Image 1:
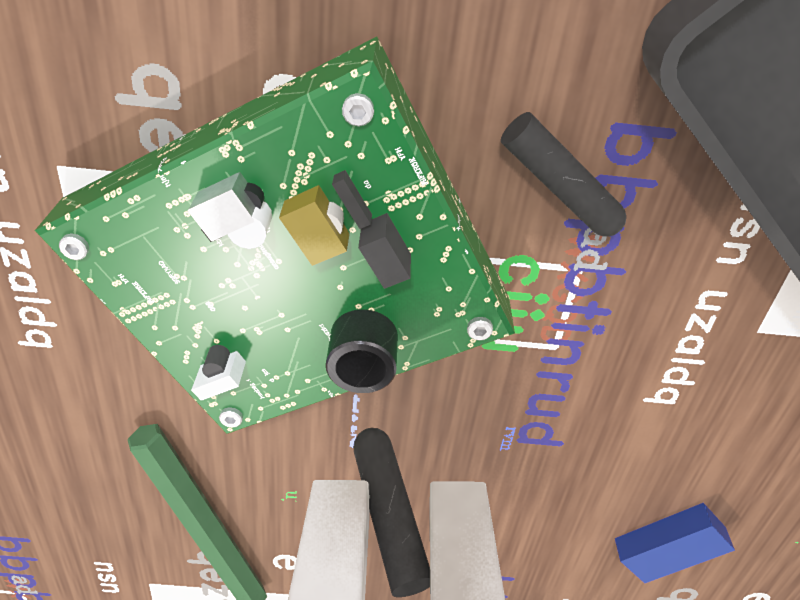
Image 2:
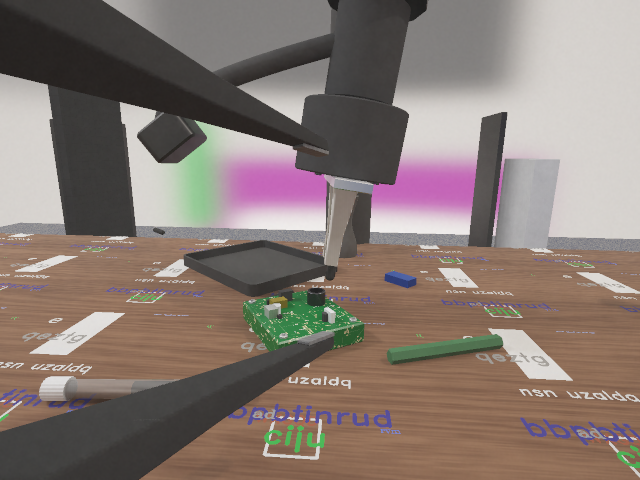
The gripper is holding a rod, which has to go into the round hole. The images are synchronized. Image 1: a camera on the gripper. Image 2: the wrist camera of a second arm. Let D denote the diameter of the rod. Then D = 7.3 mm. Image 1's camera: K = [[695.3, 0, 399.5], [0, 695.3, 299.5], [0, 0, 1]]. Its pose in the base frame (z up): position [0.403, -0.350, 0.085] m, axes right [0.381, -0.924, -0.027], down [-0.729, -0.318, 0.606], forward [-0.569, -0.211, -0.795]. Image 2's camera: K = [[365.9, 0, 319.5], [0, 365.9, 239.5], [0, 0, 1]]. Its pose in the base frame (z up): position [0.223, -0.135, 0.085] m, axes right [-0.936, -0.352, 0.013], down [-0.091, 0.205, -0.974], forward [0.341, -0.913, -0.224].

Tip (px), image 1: (367, 431)
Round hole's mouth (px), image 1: (360, 369)
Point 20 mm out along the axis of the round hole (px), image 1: (352, 450)
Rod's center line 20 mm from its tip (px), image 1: (396, 529)
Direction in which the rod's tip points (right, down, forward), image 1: [-0.27, -0.73, 0.62]
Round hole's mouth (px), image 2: (316, 290)
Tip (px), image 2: (328, 280)
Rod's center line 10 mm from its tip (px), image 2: (331, 267)
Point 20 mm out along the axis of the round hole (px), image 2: (316, 264)
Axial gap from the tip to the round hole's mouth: 7 mm
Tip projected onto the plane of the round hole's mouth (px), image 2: (328, 289)
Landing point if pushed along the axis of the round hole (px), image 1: (370, 403)
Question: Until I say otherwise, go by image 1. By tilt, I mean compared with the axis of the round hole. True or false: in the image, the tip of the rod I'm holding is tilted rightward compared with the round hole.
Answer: False
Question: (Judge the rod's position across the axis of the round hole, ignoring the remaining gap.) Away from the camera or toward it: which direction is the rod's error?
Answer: Away from the camera.
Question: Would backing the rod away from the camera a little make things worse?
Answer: Yes
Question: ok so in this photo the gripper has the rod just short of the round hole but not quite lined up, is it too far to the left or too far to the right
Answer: too far to the right
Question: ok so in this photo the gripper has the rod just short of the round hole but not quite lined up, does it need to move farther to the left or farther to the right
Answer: farther to the left
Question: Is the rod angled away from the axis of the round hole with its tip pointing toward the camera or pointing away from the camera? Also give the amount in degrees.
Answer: 11° toward
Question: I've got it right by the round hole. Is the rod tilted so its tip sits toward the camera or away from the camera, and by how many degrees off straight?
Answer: Tip toward the camera, 11°
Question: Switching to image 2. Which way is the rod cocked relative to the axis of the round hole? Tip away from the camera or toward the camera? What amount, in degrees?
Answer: 18° toward
